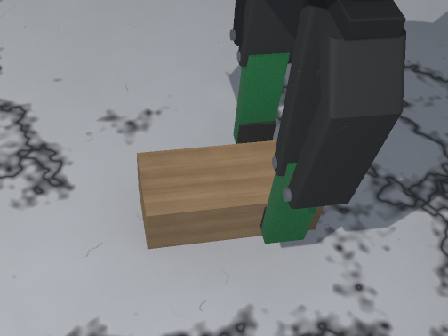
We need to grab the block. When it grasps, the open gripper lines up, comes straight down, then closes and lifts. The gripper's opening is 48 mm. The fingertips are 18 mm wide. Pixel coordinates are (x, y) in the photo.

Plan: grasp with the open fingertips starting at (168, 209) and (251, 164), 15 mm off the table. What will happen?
A finger hits the block on the way in.
